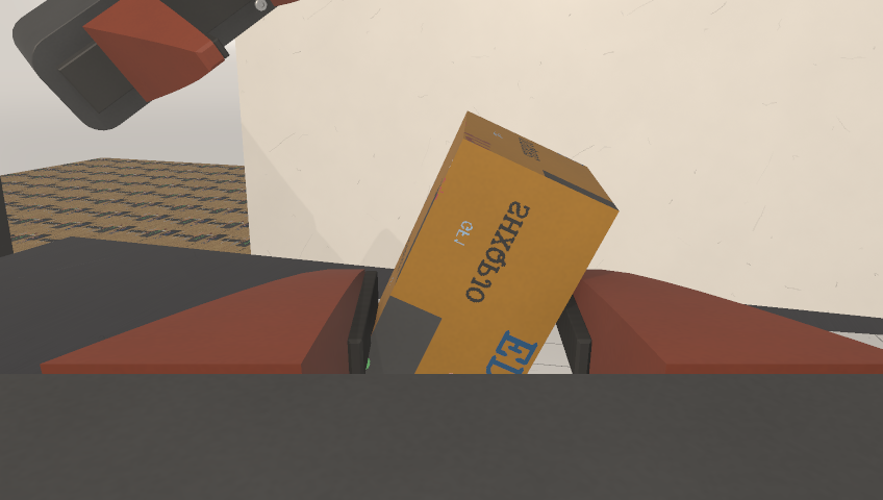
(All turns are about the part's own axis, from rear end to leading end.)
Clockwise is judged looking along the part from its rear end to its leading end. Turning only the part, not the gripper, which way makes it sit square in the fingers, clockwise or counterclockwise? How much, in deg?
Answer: counterclockwise, 24°
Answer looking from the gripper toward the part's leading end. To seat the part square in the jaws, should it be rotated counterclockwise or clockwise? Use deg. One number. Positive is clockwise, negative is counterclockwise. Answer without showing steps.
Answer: -24
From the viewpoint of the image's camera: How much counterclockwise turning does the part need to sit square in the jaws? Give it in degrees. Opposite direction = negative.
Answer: 24
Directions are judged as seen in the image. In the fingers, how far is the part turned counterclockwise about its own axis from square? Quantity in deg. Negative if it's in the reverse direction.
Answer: -24
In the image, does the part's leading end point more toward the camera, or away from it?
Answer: away
